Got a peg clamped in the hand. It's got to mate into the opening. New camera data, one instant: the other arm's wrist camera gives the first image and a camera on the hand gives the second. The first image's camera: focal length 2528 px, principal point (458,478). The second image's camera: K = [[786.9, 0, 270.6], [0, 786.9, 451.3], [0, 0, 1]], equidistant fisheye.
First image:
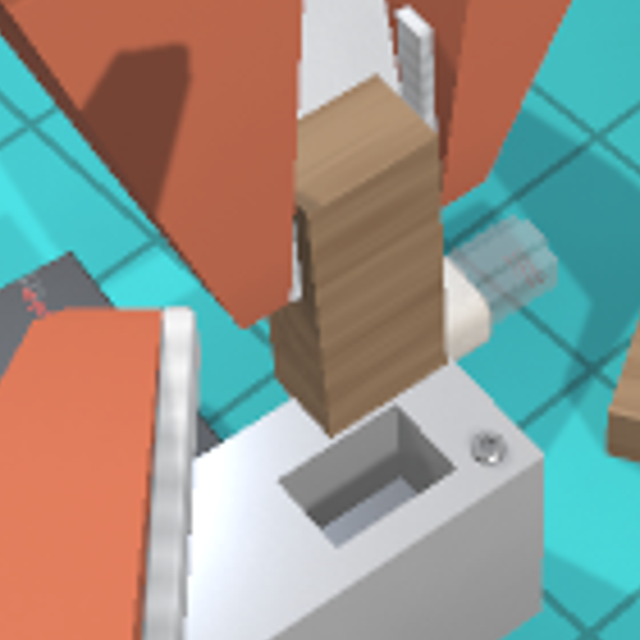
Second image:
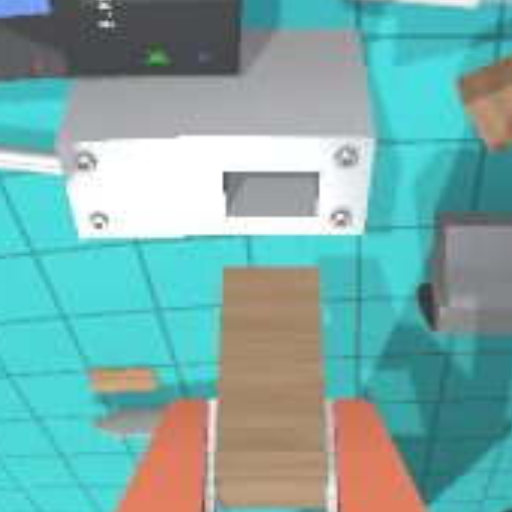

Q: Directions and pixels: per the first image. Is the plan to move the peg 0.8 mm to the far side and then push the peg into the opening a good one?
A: Yes. It's already straight, so go ahead.
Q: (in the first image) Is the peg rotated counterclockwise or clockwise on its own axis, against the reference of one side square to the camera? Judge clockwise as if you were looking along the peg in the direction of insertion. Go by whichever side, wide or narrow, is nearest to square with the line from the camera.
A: counterclockwise
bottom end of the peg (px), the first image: (361,371)
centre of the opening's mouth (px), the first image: (366,474)
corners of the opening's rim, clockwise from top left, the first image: (276,480), (396,403), (457,469), (336,548)
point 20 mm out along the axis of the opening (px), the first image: (359,390)
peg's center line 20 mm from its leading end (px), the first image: (353,275)
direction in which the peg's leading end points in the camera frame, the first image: [0.02, 0.54, 0.84]
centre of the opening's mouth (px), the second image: (271,194)
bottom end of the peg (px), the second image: (271,286)
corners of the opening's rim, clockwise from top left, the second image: (222,171), (320,171), (317,217), (225,217)
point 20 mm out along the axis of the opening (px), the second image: (271,264)
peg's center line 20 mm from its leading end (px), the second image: (271,372)
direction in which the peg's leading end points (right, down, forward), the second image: [0.00, -0.89, 0.47]
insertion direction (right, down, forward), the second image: [0.00, -0.89, 0.47]
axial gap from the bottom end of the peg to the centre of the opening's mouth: 25.1 mm
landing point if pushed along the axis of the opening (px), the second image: (271,197)
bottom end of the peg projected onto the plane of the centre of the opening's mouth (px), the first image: (370,479)
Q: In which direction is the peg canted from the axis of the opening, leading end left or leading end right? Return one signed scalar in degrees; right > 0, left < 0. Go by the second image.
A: 0
